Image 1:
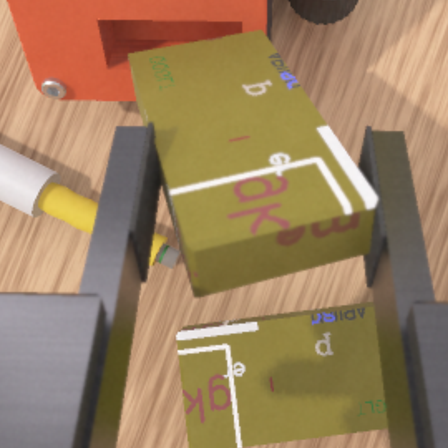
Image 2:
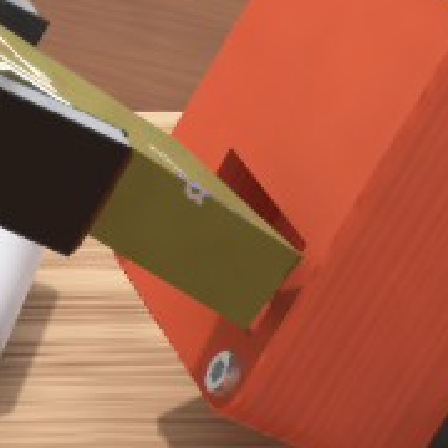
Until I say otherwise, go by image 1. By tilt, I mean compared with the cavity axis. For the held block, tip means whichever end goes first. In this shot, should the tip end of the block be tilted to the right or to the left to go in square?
It should be tilted to the right.
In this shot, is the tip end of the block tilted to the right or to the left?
It's tilted to the left.
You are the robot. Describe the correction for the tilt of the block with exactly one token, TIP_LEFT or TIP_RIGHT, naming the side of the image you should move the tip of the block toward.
TIP_RIGHT
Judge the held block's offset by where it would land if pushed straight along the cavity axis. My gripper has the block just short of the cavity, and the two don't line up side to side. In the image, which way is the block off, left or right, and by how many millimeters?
Right, 6.7 mm
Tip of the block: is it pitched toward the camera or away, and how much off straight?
Away, 14°
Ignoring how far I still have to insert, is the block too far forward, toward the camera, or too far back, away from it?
It's too far forward.
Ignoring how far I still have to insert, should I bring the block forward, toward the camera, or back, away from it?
I should bring it back.
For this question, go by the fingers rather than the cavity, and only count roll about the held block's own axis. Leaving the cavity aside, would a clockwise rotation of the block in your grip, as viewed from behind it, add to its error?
No
